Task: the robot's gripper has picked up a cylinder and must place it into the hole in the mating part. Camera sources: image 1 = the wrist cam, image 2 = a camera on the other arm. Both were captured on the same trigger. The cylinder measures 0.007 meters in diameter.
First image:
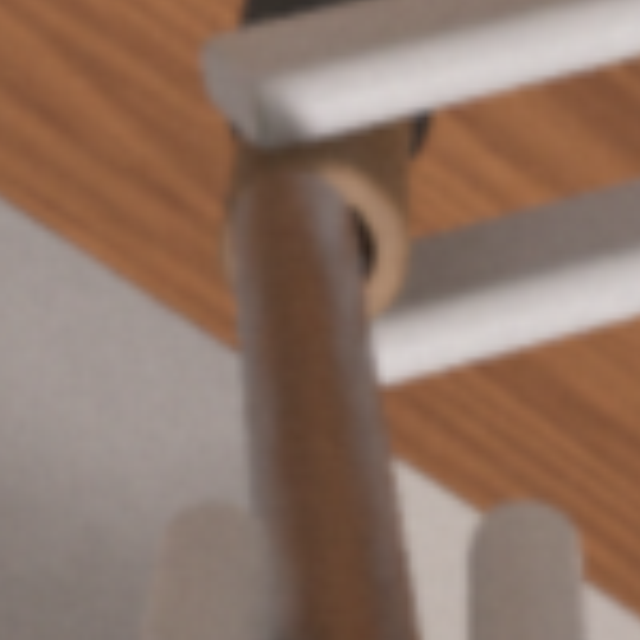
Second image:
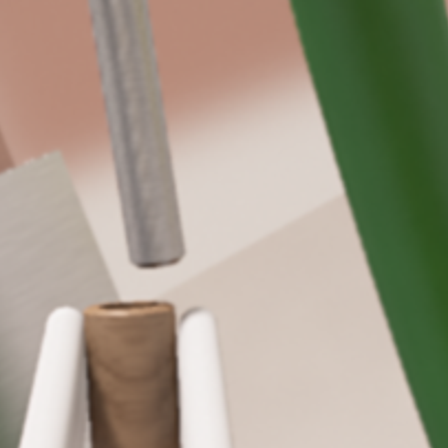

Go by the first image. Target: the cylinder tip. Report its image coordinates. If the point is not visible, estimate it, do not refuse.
(291, 221)

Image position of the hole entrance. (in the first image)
(312, 252)

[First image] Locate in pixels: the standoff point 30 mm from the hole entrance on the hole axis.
(289, 468)

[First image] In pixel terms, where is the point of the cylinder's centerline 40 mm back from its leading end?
(336, 599)

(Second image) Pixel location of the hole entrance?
(129, 305)

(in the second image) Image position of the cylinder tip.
(158, 264)

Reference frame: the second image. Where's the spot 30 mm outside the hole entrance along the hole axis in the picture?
(116, 56)

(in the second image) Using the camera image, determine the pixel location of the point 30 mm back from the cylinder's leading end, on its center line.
(120, 16)

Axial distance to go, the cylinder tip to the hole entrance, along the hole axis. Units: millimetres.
4.7 mm

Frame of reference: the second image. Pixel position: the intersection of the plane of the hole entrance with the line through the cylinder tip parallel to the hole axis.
(160, 303)

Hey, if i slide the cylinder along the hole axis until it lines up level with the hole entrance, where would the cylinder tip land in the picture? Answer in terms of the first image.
(295, 193)

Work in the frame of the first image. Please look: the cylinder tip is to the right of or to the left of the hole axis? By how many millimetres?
Left, 1.4 mm

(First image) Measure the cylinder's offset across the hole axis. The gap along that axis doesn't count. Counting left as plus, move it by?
-1.4 mm

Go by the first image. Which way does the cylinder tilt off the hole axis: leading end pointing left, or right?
Left

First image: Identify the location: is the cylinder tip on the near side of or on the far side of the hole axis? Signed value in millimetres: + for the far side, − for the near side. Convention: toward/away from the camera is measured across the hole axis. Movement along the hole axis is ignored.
-3.5

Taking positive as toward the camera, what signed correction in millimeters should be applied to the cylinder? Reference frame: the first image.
-3.5 mm

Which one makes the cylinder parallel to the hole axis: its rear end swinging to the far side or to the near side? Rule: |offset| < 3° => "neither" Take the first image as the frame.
Near side

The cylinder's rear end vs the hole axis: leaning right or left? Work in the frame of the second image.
Left

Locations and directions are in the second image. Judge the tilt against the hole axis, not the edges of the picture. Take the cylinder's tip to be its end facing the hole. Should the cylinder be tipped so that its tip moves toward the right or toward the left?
Its tip should move toward the left.
